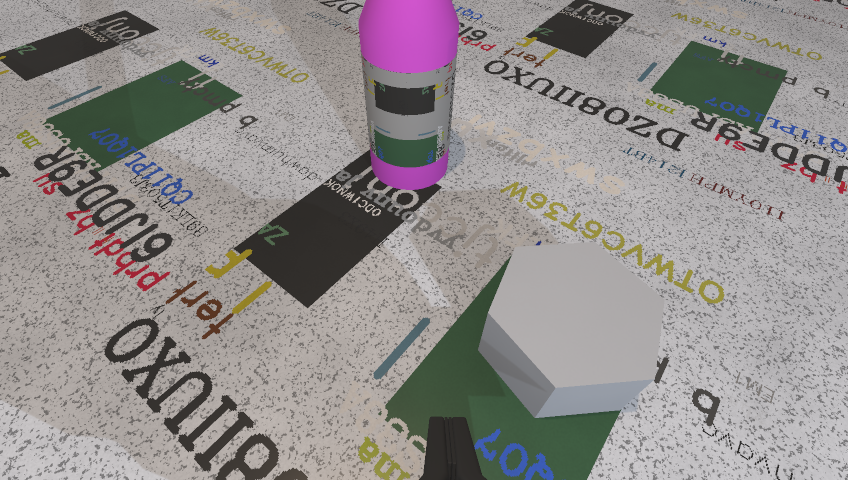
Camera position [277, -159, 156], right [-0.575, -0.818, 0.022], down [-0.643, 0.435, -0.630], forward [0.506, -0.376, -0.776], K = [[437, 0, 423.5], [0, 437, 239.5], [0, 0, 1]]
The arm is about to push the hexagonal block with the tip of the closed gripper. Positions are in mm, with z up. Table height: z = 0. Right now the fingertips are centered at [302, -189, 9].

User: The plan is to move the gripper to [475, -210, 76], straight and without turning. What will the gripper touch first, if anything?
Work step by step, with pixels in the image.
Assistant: Path of the gripper's tip: [446, 440] to [245, 1]
Height above the table: 9 mm to 76 mm
Nothing is in the way.
Answer: Nothing

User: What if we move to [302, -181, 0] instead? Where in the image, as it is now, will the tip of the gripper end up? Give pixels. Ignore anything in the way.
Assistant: [423, 464]

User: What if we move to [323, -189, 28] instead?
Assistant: [410, 364]

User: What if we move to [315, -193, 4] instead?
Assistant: [431, 404]

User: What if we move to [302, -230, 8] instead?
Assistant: [538, 371]
